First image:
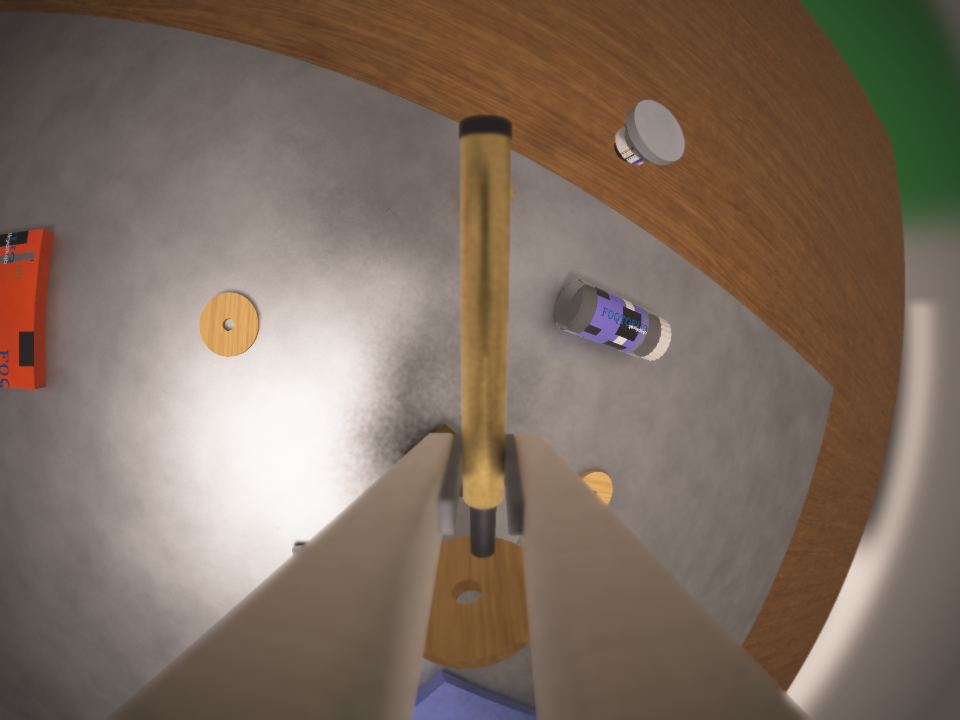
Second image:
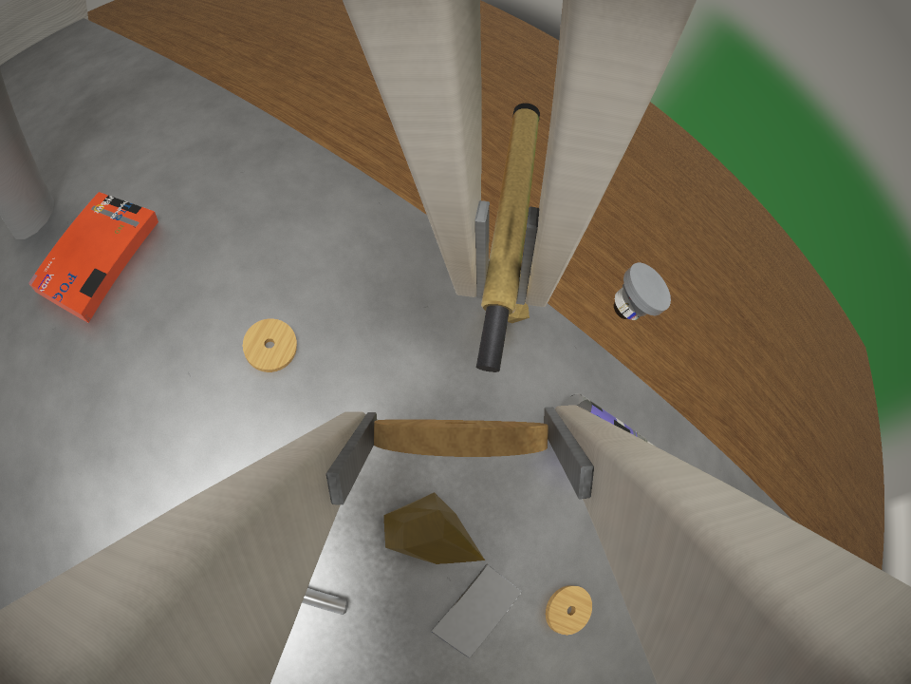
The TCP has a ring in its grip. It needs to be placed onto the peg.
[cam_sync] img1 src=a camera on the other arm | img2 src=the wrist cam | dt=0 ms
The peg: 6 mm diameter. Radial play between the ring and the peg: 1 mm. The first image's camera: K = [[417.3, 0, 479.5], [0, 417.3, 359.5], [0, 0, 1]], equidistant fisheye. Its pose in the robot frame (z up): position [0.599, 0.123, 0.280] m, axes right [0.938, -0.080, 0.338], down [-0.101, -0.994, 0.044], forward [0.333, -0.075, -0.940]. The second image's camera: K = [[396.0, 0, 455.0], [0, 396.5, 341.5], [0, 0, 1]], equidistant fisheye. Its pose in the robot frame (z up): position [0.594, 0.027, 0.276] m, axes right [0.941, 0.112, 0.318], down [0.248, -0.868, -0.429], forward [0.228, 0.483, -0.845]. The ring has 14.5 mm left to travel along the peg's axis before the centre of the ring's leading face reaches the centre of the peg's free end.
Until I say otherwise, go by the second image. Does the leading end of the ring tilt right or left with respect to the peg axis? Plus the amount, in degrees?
Left, 9°
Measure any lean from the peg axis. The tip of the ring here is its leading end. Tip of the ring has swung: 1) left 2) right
1
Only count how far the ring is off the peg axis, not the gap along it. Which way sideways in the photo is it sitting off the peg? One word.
left
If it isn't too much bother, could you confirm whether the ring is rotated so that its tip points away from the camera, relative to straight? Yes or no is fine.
No
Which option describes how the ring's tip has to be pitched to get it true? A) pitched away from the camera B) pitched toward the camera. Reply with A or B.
A
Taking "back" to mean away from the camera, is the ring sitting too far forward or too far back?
too far forward
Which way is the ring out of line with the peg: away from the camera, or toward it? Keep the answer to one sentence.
It is out of line toward the camera.
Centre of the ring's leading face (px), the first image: [466, 591]
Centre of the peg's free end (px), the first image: [482, 549]
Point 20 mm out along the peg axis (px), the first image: [482, 600]
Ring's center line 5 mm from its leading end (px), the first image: [470, 601]
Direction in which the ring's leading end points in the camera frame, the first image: [-0.15, -0.90, -0.41]
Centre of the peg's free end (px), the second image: [487, 369]
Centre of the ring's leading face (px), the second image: [461, 423]
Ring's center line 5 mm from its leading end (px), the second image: [460, 443]
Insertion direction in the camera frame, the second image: [0.19, -0.95, 0.26]
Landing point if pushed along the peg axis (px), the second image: [471, 365]
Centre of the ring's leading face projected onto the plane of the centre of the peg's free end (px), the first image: [466, 553]
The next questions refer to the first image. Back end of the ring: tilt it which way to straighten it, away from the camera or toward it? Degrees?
Toward the camera, 7°
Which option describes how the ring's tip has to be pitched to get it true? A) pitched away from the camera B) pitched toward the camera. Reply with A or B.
A
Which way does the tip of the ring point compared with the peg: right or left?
Left
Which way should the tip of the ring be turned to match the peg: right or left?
Right
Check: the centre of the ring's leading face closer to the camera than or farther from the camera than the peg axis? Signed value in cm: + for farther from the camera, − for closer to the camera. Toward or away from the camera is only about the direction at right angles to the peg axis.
-0.1
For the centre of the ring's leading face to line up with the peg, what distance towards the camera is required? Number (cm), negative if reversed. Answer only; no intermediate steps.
-0.1
